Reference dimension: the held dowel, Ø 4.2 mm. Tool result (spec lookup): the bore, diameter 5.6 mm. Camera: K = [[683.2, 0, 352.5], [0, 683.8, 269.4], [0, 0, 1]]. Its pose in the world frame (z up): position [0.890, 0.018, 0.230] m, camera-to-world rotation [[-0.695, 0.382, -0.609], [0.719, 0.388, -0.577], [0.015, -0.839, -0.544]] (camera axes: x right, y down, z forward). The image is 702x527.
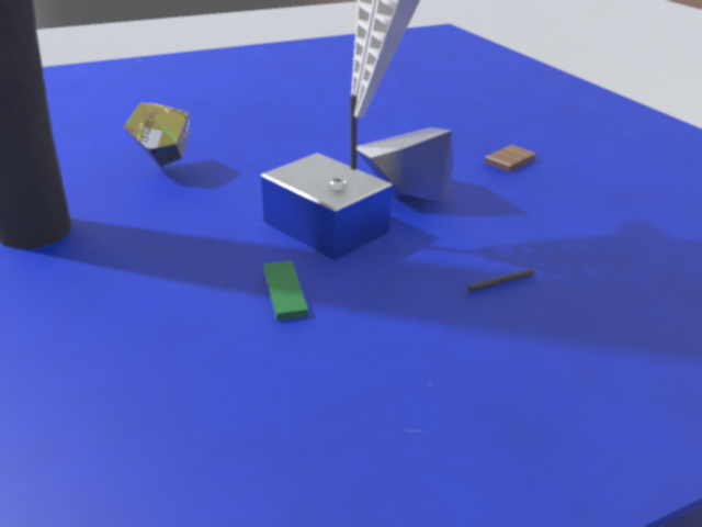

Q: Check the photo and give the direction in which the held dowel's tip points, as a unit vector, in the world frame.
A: [0.00, 0.03, -1.00]
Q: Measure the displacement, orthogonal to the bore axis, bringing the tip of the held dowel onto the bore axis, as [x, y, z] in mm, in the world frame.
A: [5.4, -9.0, 0.0]
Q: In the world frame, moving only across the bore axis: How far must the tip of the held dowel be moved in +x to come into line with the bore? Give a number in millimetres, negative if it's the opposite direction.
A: 5
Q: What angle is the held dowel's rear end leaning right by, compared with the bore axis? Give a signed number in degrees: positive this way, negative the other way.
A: -1
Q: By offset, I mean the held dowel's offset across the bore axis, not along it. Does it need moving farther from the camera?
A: Yes.
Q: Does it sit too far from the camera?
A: No.
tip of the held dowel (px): (353, 169)
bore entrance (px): (337, 179)
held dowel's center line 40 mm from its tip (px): (353, 106)
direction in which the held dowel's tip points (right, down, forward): [0.00, 0.85, 0.52]
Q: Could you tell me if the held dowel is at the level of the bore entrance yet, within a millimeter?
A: no
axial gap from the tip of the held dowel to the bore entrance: 9 mm
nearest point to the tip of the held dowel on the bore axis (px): (337, 167)
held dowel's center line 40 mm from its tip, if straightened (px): (354, 107)
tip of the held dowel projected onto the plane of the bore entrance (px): (353, 181)
